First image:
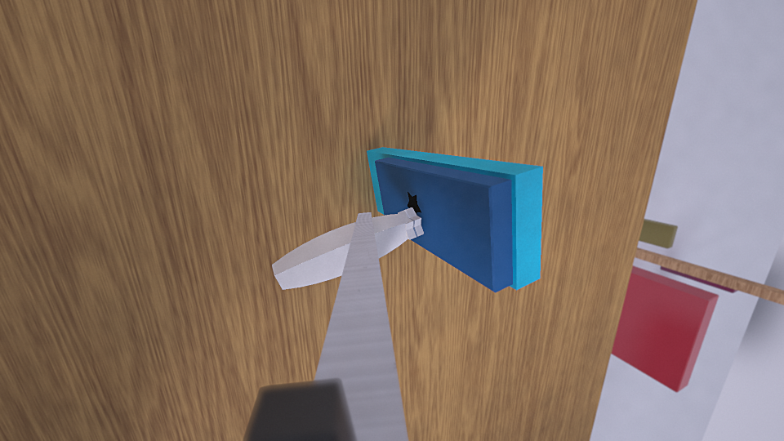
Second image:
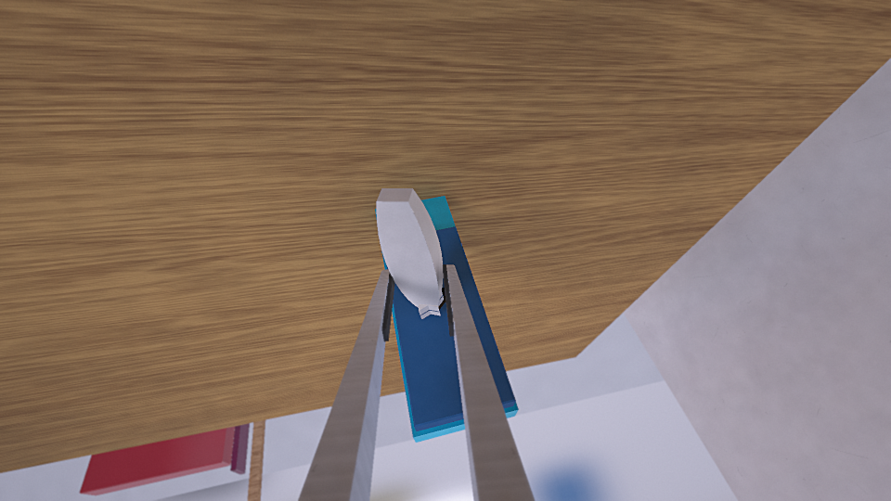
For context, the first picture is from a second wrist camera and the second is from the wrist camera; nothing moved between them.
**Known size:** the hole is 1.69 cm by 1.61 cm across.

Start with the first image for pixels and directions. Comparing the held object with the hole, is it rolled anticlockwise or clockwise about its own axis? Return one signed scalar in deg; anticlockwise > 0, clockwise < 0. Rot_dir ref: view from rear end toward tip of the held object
-23

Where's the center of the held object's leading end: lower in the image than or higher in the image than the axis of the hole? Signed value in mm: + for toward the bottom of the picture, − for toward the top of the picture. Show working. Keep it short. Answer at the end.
Tip at (417, 221), hole at (413, 204)
Gap along the axis ≈ 2.9 mm
Pushed straight in, it lands at (421, 219)
Its miss has a component of 16.9 px toward the bottom of the picture
Scale that way ≈ 1.76 px/mm
Offset = 16.9 / 1.76 = 9.6 mm
Final answer: 9.6

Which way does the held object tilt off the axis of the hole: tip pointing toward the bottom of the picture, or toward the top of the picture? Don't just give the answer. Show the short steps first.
Tip at (417, 221)
50 mm back along its center line: (332, 255)
If it were straight, that would be at (331, 250)
The difference has a component of 5.2 px toward the bottom of the picture
At about 1.96 px/mm, that's 5.2 / 1.96 = 2.7 mm
Its rear end leans asin(2.7 / 50) = 3° that way, so its tip points toward the top of the picture
Final answer: up

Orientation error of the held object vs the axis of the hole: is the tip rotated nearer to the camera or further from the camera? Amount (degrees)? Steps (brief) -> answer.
If it were straight, the held object would be seen about 64° from end-on
It's seen about 70° from end-on
Its rear end leans 70 - 64 = 6° further from the camera, so its tip points nearer to the camera
Final answer: nearer, 6 degrees

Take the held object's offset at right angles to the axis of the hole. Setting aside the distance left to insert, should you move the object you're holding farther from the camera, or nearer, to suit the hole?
Farther

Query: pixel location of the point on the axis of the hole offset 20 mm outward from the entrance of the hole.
(382, 214)

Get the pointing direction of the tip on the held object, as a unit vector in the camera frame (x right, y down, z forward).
[0.90, -0.35, 0.26]

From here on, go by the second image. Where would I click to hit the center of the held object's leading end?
(429, 306)

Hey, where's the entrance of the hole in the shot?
(440, 295)

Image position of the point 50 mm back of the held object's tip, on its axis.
(410, 246)

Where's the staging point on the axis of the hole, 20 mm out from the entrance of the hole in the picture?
(439, 276)

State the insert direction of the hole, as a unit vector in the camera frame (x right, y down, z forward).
[0.03, 0.59, 0.80]

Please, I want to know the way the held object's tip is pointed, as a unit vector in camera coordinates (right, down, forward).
[0.14, 0.63, 0.77]

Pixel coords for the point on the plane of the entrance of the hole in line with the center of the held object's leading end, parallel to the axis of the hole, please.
(430, 309)

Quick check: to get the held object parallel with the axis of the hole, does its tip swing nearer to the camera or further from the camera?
further

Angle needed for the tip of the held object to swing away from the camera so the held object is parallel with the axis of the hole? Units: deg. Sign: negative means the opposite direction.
3

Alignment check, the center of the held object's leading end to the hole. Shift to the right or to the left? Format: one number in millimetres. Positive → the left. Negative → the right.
-6.6

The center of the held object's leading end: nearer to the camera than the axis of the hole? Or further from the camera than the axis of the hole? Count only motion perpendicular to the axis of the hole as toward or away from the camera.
nearer

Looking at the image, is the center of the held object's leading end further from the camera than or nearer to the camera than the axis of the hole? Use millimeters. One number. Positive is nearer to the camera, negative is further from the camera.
7.8
